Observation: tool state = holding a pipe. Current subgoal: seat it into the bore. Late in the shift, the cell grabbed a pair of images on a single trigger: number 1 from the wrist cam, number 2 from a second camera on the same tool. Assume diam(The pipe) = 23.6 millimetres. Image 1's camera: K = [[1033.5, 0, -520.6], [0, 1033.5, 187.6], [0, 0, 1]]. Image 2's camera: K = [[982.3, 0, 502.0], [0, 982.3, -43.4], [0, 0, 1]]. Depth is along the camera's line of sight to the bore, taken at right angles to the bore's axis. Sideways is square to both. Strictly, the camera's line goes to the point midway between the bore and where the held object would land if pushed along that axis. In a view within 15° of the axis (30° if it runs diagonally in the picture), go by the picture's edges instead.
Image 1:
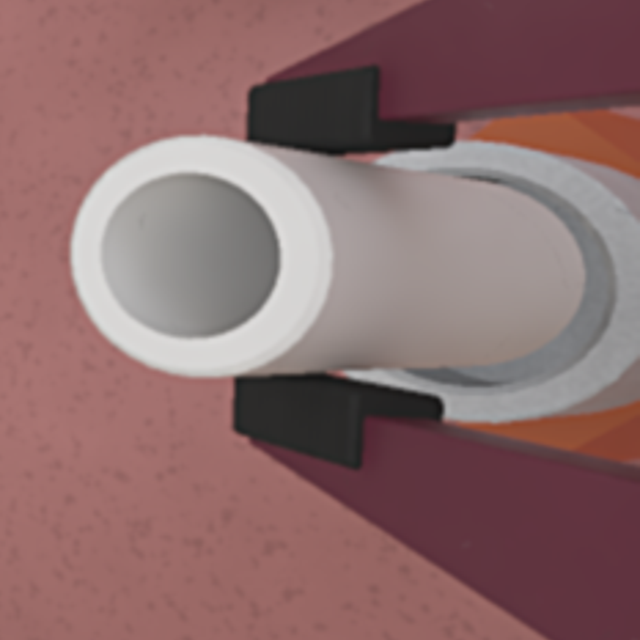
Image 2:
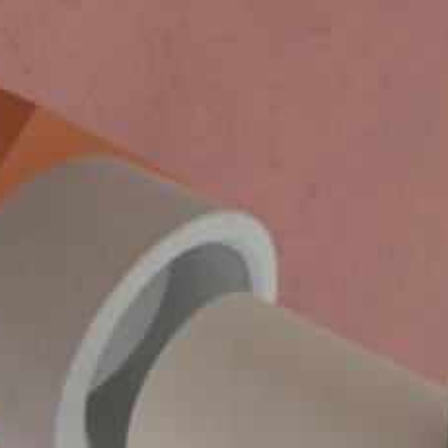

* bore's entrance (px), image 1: (453, 280)
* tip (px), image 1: (453, 271)
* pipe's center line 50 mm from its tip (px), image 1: (248, 259)
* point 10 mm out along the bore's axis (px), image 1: (419, 278)
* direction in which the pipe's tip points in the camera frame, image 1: [0.88, 0.07, 0.48]
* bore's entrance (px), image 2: (182, 353)
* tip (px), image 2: (204, 386)
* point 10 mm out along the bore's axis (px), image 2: (243, 386)
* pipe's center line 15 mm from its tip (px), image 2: (300, 440)
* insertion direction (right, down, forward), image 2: [-0.88, -0.23, 0.42]
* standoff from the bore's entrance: 5.3 mm
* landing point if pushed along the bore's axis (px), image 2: (172, 368)
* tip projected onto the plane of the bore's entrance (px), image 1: (471, 273)
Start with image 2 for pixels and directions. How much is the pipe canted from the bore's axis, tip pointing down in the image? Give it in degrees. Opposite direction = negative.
0
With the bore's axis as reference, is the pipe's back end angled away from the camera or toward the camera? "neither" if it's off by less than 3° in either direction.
neither
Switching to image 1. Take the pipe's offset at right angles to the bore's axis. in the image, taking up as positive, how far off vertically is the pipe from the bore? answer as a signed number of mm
+1.0 mm
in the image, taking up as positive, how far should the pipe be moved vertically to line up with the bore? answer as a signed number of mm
-1.0 mm
